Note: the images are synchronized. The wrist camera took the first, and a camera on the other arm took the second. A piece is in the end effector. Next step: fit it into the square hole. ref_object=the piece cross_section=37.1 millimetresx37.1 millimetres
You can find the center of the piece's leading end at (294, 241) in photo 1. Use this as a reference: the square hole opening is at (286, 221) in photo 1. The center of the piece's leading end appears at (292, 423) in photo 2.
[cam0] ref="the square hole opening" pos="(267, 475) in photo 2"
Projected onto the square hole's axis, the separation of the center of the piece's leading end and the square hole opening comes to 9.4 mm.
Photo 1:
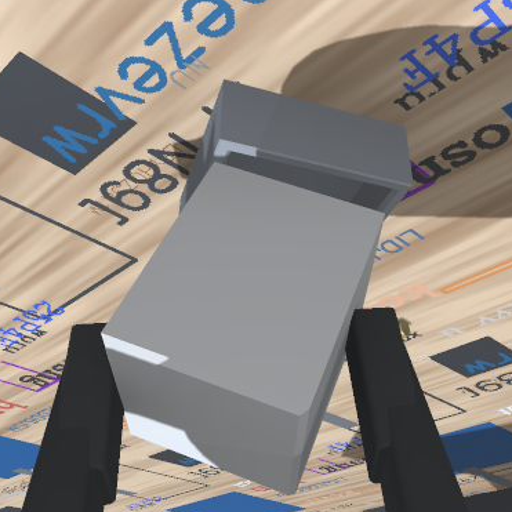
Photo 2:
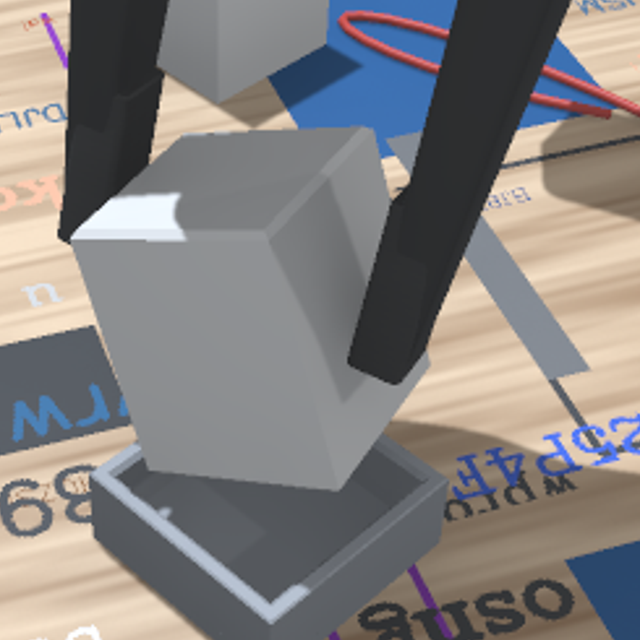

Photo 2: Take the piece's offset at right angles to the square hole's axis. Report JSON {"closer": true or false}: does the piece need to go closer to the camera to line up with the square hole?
{"closer": true}

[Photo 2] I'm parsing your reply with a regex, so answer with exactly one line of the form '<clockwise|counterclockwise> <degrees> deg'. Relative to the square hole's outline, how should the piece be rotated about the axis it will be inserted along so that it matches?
clockwise 18 deg

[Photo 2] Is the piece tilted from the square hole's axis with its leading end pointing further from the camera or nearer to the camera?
nearer

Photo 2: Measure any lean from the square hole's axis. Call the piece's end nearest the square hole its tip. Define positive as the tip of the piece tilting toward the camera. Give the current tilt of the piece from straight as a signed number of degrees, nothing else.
15

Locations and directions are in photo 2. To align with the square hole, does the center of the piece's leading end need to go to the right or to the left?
left

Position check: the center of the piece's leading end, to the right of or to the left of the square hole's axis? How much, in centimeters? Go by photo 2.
0.38 cm right
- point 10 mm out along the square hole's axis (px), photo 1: (286, 256)
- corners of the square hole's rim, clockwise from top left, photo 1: (230, 154), (393, 191), (329, 274), (190, 248)
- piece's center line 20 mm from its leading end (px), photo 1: (261, 309)
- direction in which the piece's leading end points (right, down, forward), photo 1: [0.34, -0.71, 0.62]
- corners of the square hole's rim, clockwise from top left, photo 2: (114, 473), (265, 366), (422, 477), (270, 599)
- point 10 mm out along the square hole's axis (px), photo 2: (269, 437)
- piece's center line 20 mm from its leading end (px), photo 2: (263, 324)
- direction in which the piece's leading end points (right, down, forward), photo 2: [0.28, 0.86, 0.43]
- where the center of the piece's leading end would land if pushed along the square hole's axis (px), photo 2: (290, 458)
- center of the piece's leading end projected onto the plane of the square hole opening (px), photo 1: (294, 208)
